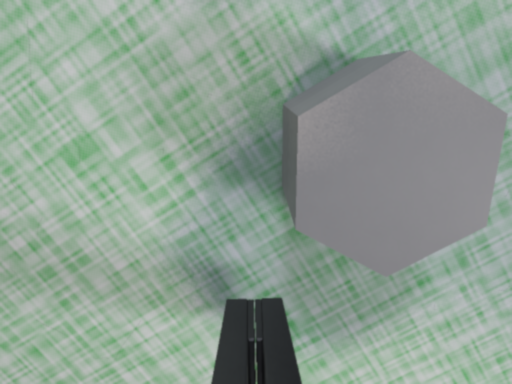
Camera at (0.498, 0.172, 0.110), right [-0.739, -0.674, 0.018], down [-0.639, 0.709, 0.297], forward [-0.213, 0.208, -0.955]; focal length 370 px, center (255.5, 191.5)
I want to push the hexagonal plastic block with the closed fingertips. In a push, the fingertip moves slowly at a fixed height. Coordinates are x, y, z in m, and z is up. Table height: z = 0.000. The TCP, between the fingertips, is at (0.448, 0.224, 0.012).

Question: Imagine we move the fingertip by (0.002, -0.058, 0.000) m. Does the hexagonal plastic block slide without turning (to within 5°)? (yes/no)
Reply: no
